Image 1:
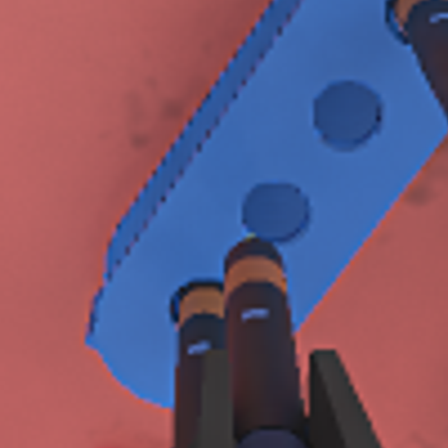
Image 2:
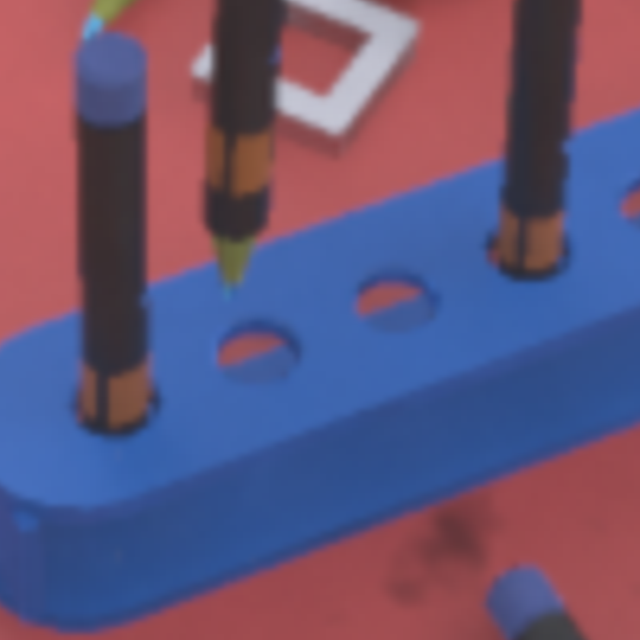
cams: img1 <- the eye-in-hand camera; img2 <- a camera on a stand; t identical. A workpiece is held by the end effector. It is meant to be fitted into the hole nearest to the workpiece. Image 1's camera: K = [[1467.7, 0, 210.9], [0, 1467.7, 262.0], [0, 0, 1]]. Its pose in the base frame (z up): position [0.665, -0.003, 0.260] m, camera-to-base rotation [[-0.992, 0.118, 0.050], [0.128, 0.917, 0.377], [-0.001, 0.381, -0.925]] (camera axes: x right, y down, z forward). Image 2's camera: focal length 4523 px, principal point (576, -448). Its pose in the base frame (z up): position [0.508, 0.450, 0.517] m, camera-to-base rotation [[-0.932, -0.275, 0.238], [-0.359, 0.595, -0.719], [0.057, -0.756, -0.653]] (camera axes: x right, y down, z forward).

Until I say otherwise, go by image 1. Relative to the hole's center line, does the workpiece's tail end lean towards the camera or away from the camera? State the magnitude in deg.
towards, 4 degrees
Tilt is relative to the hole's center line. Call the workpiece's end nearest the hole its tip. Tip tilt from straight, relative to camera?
4° away from the camera.
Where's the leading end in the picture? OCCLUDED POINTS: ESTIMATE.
(251, 236)
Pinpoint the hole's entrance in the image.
(274, 215)
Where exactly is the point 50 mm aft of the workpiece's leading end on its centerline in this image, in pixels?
(260, 349)
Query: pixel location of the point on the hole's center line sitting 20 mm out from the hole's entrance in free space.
(279, 260)
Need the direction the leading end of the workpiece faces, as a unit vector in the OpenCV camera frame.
[0.00, -0.31, 0.95]
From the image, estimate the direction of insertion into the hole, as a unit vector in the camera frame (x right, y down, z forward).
[0.00, -0.38, 0.92]
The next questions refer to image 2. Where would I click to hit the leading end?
(230, 299)
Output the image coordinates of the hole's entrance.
(257, 349)
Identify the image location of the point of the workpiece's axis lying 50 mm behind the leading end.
(247, 31)
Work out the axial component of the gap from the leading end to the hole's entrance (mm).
8.5 mm
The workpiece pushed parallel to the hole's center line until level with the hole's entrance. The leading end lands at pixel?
(229, 339)
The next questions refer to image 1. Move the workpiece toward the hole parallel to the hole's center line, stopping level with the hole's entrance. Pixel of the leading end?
(249, 217)
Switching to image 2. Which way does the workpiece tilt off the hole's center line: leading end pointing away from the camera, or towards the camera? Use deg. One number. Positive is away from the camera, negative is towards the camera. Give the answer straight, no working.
-3
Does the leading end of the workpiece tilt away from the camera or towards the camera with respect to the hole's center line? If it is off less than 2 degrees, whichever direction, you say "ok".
towards
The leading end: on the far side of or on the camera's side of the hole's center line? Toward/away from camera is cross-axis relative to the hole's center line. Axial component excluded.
far side
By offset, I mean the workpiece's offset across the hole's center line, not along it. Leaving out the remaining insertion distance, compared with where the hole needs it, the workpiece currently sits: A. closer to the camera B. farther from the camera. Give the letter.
B
